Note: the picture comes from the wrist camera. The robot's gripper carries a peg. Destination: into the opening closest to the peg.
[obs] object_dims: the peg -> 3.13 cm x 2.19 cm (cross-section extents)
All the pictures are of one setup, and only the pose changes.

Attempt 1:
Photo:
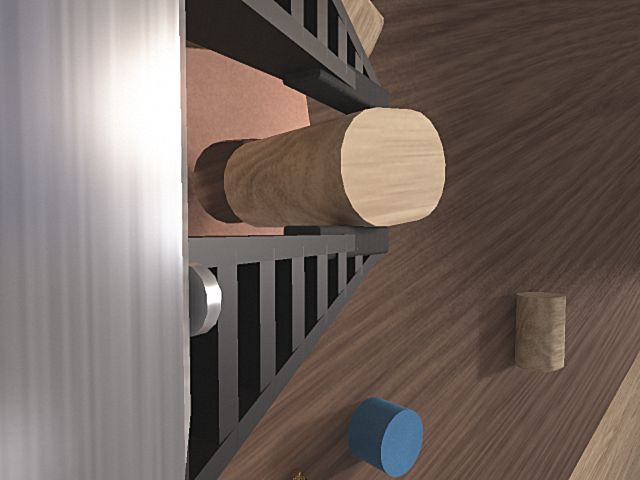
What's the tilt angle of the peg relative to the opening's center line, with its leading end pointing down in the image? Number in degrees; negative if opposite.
0

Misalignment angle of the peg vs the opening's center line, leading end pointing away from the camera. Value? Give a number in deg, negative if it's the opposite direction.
-1

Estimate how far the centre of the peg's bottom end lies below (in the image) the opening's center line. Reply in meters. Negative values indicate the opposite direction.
+0.0021

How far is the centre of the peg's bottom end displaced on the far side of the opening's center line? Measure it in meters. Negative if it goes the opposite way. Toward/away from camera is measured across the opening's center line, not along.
0.0000

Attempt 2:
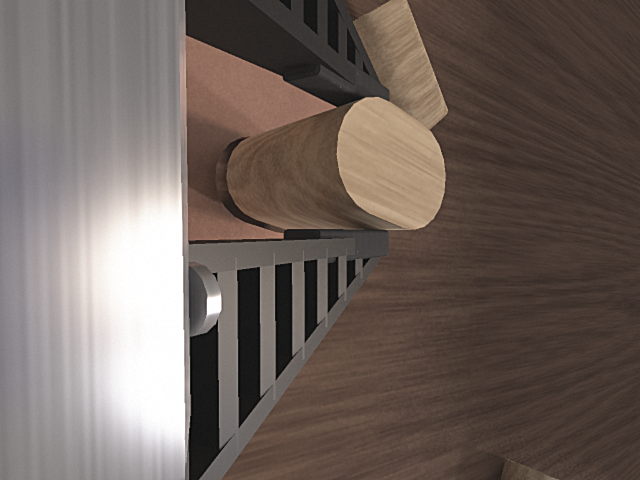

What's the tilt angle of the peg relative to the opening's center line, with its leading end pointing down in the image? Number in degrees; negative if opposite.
0

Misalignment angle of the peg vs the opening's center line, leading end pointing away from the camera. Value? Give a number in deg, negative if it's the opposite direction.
0

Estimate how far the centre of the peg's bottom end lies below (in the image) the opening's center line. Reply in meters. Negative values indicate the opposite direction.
0.0000

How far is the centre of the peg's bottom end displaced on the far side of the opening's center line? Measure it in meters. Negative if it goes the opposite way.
-0.0001

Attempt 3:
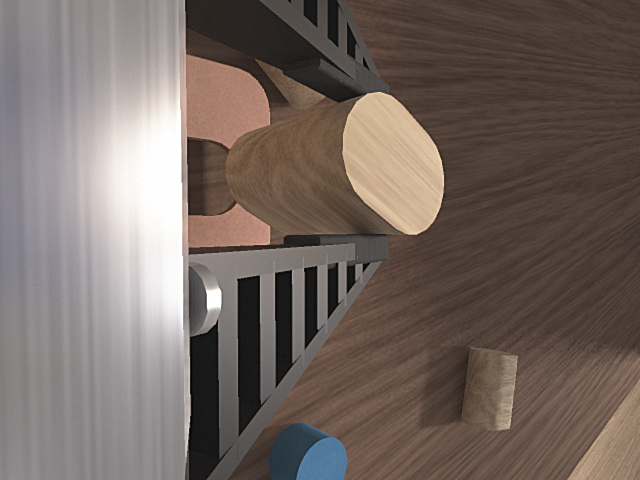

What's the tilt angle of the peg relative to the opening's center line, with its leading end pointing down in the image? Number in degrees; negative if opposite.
0

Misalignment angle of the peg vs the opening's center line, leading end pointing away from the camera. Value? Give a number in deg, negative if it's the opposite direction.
0

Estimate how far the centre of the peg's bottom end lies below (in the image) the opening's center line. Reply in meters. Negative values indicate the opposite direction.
+0.0056

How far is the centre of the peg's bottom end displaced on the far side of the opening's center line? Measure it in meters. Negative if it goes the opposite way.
+0.0074

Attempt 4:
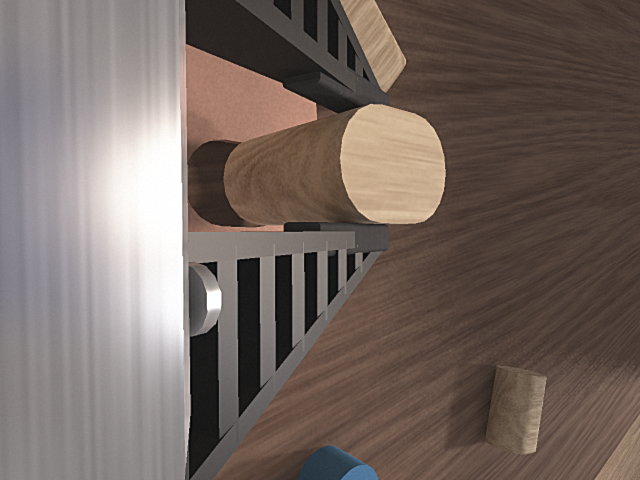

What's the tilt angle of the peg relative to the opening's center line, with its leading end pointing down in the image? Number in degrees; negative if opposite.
+2

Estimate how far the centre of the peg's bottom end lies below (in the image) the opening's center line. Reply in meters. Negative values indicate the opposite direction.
+0.0005

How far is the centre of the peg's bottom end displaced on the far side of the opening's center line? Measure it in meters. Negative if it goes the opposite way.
+0.0042
